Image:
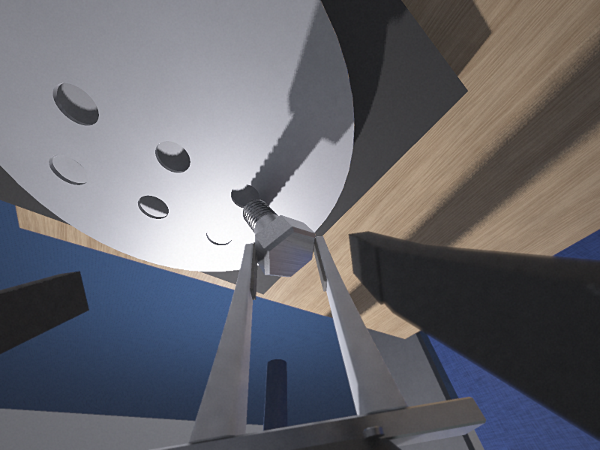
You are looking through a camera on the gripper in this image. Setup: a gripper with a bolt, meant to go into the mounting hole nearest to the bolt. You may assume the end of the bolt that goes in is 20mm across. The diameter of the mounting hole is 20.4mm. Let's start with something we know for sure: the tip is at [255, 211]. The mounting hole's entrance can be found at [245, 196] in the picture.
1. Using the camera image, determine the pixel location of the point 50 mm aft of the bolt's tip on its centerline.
[287, 250]
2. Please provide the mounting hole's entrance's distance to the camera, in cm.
16.7 cm
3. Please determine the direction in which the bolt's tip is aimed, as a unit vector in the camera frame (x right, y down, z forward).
[-0.51, -0.49, 0.70]
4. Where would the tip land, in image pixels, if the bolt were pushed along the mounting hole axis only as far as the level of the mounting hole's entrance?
[256, 206]
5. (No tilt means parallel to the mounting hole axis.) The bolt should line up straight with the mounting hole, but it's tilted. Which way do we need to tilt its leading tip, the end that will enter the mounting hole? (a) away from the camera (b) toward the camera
b
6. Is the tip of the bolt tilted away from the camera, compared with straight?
Yes
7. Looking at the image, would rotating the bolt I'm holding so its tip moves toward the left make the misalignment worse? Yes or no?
Yes
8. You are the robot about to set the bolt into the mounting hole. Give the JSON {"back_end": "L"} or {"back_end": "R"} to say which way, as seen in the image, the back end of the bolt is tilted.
{"back_end": "R"}
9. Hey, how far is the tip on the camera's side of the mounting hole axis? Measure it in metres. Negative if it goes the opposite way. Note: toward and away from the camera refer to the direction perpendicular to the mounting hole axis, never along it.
-0.0055
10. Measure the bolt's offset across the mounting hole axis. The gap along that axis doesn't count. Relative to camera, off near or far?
Far
